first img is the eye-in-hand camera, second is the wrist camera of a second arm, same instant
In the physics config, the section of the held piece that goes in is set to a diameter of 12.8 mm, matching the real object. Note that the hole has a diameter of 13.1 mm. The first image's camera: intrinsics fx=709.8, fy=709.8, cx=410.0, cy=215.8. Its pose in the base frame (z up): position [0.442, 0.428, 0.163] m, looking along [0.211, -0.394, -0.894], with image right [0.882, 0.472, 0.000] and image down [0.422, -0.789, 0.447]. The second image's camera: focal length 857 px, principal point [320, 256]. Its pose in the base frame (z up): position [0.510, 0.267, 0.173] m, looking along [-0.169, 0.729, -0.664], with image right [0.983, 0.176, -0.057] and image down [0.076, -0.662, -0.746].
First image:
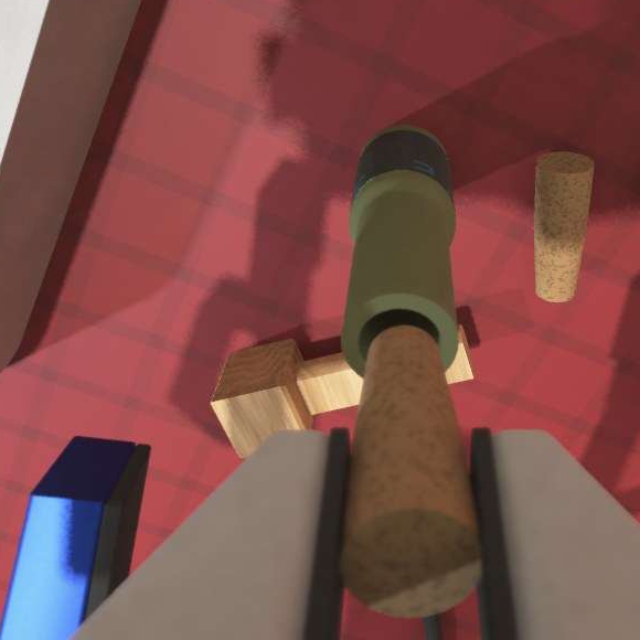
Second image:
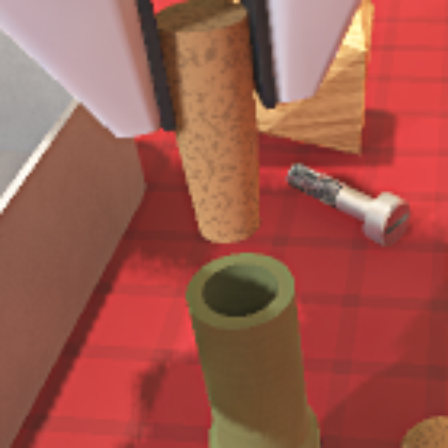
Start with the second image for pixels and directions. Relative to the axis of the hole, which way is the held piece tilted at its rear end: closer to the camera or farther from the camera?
Farther

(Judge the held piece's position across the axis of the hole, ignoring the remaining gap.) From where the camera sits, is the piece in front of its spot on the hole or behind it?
behind

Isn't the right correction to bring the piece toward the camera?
Yes

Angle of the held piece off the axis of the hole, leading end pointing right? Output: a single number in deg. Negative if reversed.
-1
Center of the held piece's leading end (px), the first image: [403, 356]
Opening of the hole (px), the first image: [399, 343]
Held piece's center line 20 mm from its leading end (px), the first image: [407, 450]
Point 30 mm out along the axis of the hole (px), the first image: [396, 495]
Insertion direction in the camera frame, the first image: [0.00, -0.45, 0.89]
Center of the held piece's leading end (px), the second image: [230, 225]
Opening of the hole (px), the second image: [240, 289]
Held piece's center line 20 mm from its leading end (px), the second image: [214, 117]
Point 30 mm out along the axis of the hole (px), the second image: [216, 143]
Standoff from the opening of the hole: 0.0100 m
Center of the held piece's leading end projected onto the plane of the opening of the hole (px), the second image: [237, 269]
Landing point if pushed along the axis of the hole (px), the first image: [404, 316]

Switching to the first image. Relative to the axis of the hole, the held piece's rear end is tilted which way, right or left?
Right

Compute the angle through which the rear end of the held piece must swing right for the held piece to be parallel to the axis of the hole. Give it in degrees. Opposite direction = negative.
-2

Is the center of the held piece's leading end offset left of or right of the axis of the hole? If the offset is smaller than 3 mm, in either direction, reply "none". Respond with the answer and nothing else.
none

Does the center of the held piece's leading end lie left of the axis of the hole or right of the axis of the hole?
Right

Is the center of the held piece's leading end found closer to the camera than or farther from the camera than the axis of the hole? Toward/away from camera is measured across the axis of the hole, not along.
Closer

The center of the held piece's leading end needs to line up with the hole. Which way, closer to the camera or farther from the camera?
Farther
